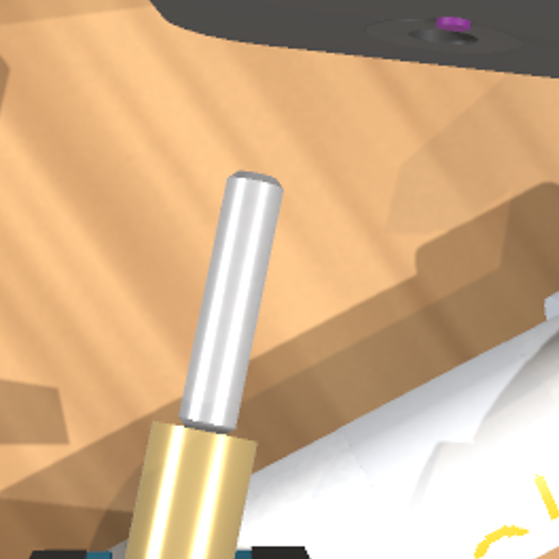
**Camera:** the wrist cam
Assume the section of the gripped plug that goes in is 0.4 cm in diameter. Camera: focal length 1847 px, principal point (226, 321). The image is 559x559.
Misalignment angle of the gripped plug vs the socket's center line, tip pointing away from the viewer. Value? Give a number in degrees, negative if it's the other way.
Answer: 2
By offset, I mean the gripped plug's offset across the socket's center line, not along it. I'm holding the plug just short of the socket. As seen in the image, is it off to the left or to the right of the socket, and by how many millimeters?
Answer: To the left, 11 mm
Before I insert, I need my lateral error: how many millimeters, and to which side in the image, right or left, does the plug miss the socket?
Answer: 11 mm, left
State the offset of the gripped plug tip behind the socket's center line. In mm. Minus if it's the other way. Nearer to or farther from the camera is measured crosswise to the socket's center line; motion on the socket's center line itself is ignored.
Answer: 14
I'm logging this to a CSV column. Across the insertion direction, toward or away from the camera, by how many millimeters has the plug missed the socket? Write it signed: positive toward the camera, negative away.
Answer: -14
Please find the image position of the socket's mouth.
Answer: (443, 36)
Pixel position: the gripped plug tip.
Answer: (257, 175)
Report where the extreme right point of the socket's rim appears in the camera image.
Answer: (478, 39)
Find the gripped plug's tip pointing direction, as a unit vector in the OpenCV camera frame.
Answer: [0.20, -0.98, 0.06]
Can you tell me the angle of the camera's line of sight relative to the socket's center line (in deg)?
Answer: 79°
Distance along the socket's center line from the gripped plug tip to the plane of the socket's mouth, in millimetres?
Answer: 8 mm
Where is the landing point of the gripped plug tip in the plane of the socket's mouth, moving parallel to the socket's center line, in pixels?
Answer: (270, 56)
